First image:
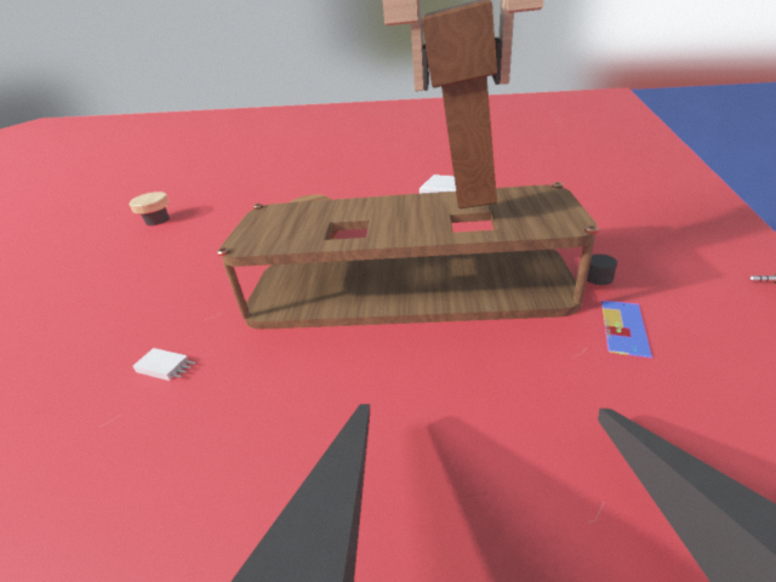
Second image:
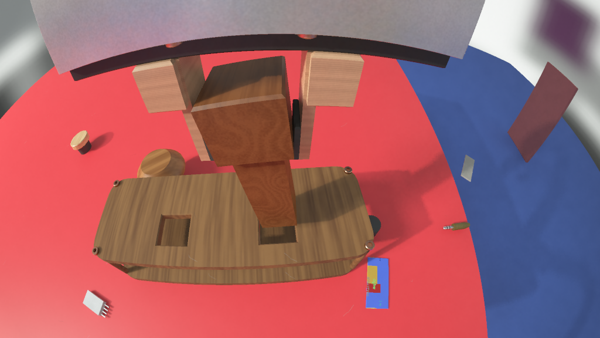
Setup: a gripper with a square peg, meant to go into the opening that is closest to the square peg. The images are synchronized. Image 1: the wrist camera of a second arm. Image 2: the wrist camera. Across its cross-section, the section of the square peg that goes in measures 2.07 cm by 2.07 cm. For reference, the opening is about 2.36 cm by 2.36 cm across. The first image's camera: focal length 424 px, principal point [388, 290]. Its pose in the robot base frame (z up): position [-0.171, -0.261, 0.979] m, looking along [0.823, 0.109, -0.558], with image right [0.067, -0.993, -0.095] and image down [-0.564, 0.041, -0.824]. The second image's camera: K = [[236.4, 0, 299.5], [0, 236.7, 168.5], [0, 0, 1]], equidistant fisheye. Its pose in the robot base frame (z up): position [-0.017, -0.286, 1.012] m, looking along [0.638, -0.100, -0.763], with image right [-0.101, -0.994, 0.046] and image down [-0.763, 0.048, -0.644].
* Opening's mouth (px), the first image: [472, 220]
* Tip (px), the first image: [476, 199]
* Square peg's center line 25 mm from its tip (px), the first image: [471, 155]
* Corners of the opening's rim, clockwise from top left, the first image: [450, 213], [491, 210], [497, 228], [453, 231]
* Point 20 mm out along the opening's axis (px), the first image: [473, 186]
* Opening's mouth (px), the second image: [277, 226]
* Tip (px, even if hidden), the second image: [279, 212]
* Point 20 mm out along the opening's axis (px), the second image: [275, 210]
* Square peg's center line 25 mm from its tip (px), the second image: [272, 189]
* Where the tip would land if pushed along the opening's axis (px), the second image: [280, 220]
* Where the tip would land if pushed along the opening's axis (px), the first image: [476, 217]
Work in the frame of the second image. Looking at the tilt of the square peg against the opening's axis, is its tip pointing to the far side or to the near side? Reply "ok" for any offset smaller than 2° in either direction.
ok
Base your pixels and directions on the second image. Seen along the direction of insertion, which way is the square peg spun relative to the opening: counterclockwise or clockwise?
It's spun clockwise.
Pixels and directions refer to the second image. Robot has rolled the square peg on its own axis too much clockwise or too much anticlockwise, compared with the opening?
clockwise
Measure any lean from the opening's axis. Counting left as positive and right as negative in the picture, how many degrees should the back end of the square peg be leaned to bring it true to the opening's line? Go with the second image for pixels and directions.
-7°
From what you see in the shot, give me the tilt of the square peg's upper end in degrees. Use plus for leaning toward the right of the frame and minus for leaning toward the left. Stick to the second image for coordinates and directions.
-7°
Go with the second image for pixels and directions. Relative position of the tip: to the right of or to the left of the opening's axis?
Right
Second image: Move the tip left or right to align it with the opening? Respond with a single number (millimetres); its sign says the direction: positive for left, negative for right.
2.2
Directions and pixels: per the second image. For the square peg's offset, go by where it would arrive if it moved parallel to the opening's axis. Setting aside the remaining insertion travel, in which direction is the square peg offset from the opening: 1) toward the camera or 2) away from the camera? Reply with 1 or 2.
2
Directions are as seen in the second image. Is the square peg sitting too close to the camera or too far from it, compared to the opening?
Too far
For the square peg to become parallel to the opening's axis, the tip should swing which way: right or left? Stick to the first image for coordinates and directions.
Left
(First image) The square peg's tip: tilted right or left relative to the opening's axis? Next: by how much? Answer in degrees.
7° right
